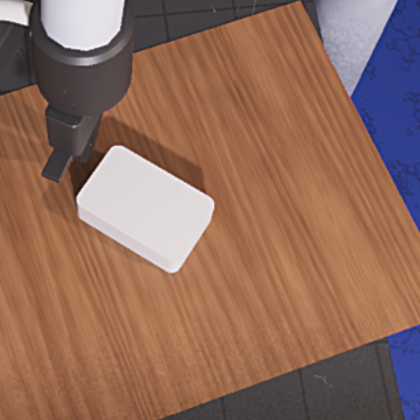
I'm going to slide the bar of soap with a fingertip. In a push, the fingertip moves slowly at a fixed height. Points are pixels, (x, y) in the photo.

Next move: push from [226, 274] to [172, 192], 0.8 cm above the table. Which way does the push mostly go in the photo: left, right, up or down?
up

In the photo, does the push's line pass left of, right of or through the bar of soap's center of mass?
Right of it

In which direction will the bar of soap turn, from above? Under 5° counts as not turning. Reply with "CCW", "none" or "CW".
CCW
